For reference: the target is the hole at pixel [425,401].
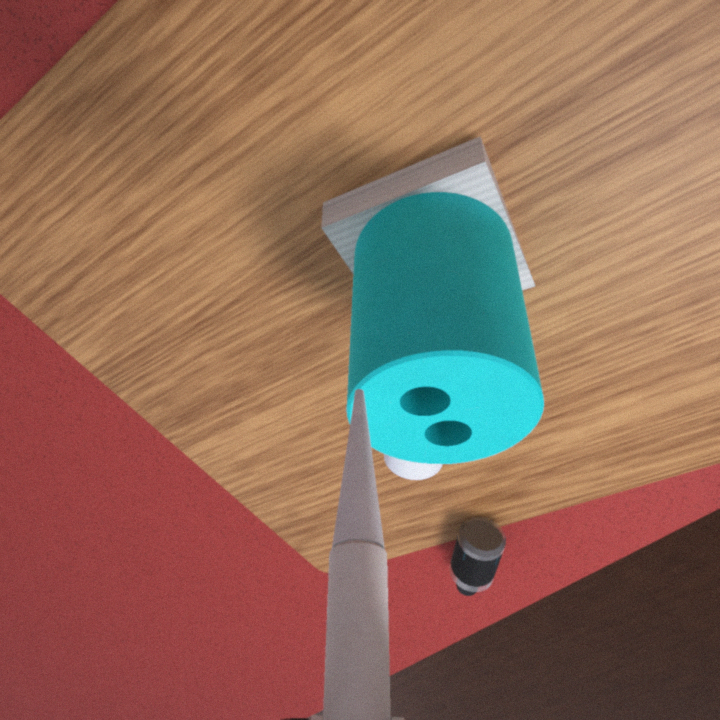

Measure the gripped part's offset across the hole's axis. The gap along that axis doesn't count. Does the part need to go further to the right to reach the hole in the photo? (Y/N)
Y
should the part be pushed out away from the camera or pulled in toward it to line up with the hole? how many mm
pushed out away from the camera, 14 mm
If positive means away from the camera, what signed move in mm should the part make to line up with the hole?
+14 mm
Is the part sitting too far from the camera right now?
No
